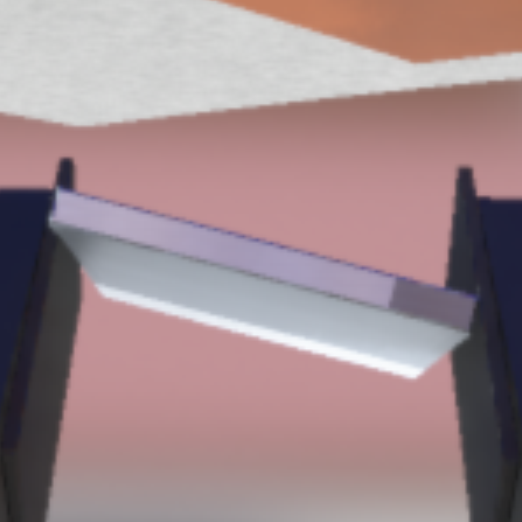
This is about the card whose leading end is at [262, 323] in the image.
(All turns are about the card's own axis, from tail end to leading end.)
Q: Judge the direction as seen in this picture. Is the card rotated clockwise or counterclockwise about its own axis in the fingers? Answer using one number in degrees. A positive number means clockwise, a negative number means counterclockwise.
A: 14
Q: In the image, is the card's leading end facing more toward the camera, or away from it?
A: Away
